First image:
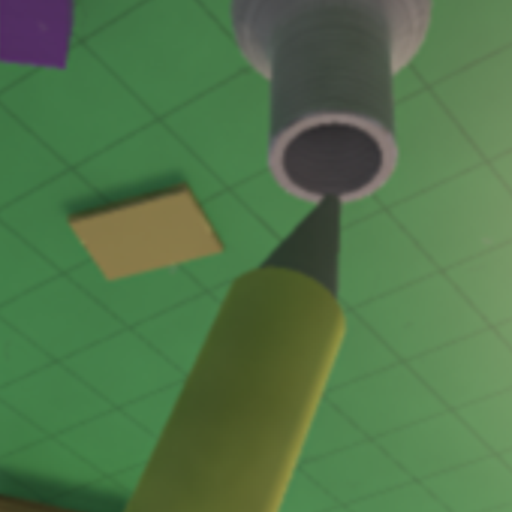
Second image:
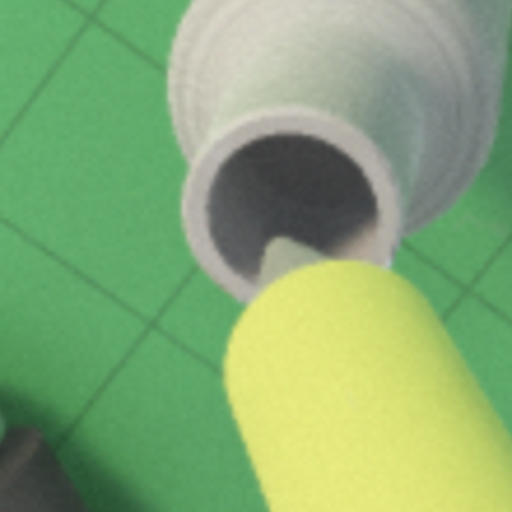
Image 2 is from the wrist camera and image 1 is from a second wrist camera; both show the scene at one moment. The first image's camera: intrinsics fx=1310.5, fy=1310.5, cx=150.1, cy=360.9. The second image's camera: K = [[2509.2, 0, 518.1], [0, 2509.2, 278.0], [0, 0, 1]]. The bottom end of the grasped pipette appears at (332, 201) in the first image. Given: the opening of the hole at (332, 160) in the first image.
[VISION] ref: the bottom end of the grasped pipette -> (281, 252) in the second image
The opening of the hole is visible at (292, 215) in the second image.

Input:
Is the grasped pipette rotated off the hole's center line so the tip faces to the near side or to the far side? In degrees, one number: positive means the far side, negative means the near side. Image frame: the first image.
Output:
6

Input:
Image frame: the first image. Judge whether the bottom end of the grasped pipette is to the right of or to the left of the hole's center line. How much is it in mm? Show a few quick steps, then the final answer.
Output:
Tip at (332, 201), hole at (332, 160)
Gap along the axis ≈ 7.1 mm
Pushed straight in, it lands at (331, 159)
Its miss has a component of 0.4 px left
Scale that way ≈ 8.3 px/mm
Offset = 0.4 / 8.3 = 0.0 mm
Answer: 0.0 mm

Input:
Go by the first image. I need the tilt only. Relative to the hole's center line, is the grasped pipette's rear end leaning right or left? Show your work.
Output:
Tip at (332, 201)
30 mm back along its center line: (256, 380)
If it were straight, that would be at (334, 405)
The difference has a component of 77.2 px left
At about 9.66 px/mm, that's 77.2 / 9.66 = 8.0 mm
Its rear end leans asin(8.0 / 30) = 15° that way, so its tip points right
Answer: Left

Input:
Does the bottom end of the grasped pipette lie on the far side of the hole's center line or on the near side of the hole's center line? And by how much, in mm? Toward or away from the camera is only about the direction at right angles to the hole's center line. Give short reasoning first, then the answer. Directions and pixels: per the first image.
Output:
The first image: tip at (332, 201), hole at (332, 160)
The second image: tip at (281, 252), hole at (292, 215)
Let g be the gap along the axis, d the offset away from the first image's camera, and s the offset to the right in the first image
s ≈ 0.0 mm
In the first image it looks 4.8 mm out along the axis: 0.68 g + 0.73 d = 4.8
In the second image it looks 2.6 mm out along the axis: 0.36 g - 0.72 d + 0.6 s = 2.6
Solving: g = 7.1 mm, d = -0.1 mm
Answer: 0.1 mm to the near side
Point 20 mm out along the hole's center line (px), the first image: (333, 283)
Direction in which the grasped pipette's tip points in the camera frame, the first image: [0.35, -0.70, 0.63]
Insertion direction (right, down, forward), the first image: [0.08, -0.79, 0.61]
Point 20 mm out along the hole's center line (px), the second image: (254, 323)
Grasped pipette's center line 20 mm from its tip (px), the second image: (336, 366)
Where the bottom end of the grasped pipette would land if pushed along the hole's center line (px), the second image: (293, 216)
